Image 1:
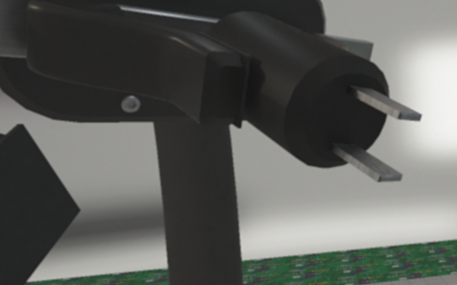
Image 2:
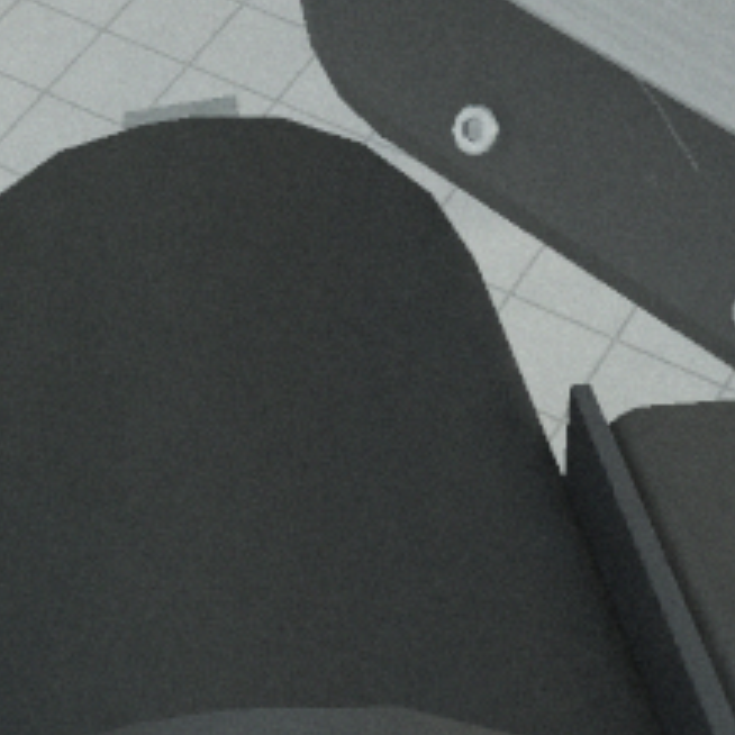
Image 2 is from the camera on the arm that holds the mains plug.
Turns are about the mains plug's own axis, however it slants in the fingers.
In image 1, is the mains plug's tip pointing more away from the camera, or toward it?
toward
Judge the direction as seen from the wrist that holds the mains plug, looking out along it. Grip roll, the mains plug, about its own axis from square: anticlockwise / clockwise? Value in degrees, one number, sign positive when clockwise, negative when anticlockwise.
-5
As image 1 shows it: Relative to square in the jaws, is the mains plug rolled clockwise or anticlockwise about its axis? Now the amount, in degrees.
5 degrees clockwise
